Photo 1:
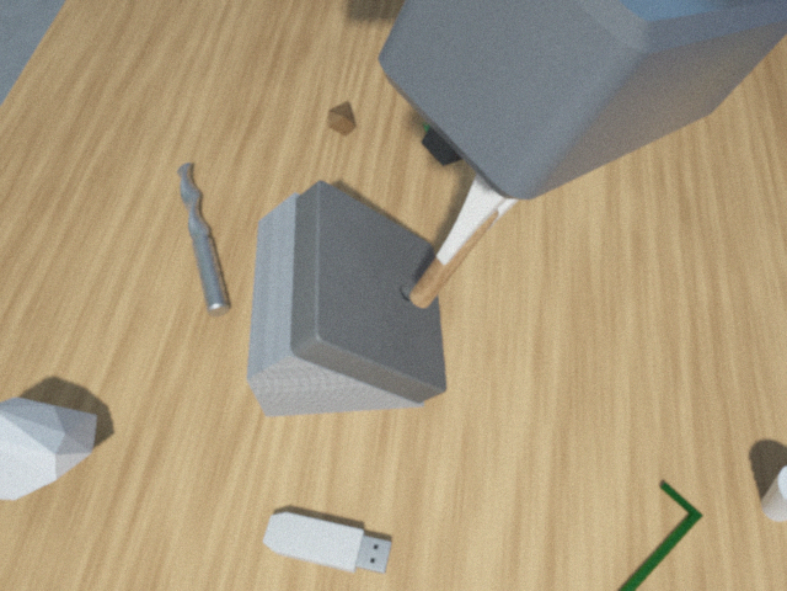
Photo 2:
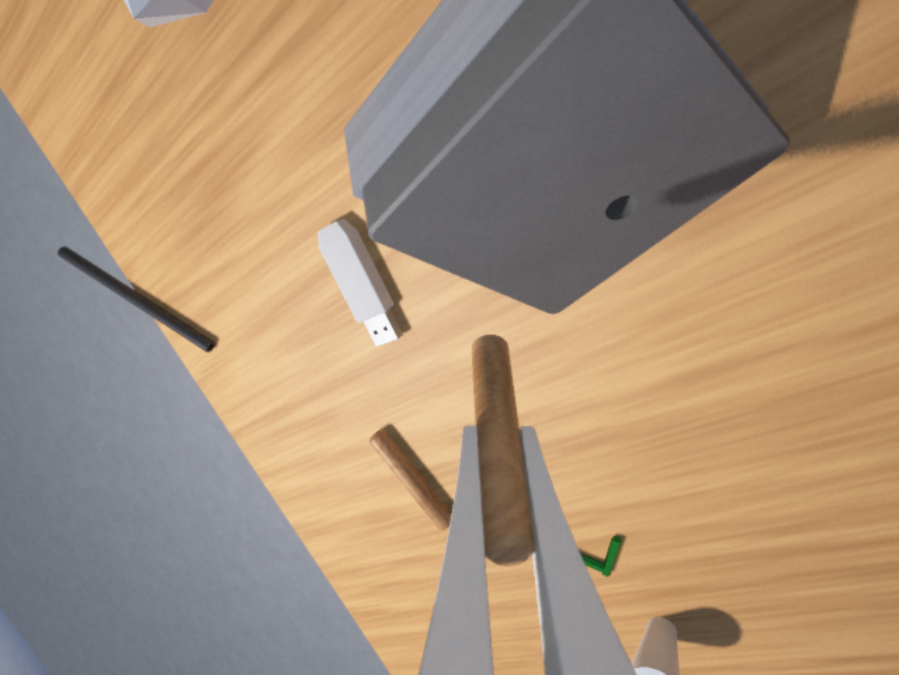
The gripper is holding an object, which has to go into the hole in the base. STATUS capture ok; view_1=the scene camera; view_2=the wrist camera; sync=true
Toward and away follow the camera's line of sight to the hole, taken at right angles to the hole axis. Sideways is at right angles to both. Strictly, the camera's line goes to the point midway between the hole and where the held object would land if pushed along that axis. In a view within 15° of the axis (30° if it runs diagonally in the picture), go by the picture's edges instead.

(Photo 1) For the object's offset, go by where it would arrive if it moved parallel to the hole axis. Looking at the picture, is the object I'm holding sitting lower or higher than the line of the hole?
lower

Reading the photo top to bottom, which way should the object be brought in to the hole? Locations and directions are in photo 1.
Toward the top

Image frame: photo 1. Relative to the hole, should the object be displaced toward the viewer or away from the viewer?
Away from the viewer

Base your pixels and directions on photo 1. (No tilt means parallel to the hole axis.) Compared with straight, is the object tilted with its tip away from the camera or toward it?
It's tilted with its tip away from the camera.

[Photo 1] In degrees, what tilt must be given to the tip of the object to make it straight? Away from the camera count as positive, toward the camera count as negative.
-11°

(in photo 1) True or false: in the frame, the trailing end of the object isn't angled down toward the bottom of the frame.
True
